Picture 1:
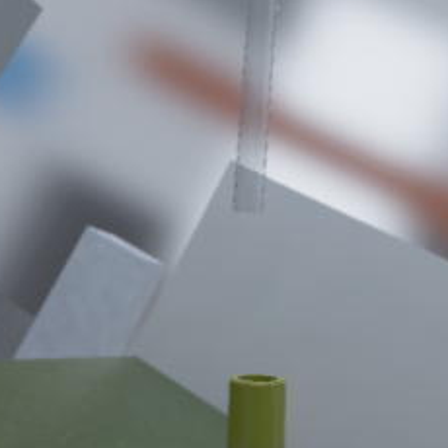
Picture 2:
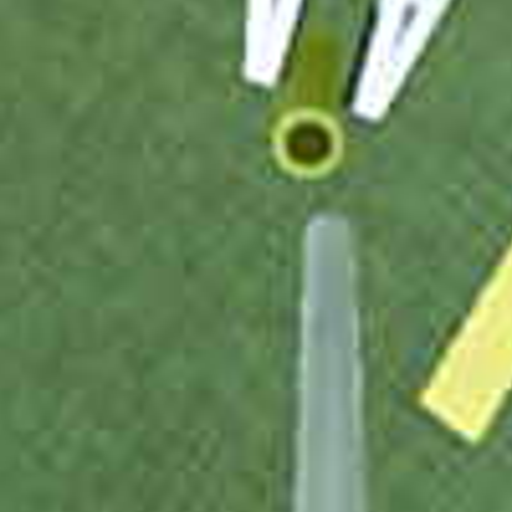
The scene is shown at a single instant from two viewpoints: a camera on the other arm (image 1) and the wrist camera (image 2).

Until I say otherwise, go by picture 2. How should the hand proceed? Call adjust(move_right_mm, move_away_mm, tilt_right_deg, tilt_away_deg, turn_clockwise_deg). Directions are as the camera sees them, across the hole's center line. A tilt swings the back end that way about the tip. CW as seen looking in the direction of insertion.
adjust(-2.8, 0.1, 0, 7, 0)
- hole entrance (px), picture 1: (257, 378)
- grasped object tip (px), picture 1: (247, 212)
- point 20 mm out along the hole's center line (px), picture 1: (260, 260)
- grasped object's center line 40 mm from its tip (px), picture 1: (262, 11)
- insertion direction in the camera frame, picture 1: [-0.03, 0.95, -0.32]
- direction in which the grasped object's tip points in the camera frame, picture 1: [-0.07, 0.98, -0.20]
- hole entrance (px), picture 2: (308, 143)
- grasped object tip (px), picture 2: (329, 237)
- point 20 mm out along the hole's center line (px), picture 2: (307, 206)
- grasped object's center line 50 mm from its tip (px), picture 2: (330, 417)
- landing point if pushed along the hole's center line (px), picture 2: (327, 142)
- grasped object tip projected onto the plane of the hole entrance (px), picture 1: (243, 378)
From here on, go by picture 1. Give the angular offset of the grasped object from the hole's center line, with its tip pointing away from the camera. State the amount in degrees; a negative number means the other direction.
6.8
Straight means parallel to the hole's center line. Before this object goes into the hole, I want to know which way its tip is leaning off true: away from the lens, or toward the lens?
Away from the lens
